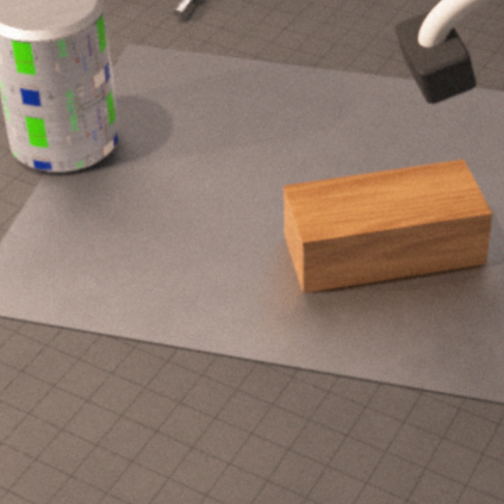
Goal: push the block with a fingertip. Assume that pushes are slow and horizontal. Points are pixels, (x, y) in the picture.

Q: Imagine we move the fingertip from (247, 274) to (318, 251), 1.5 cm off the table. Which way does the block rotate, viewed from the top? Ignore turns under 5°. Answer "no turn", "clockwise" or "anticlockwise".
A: no turn
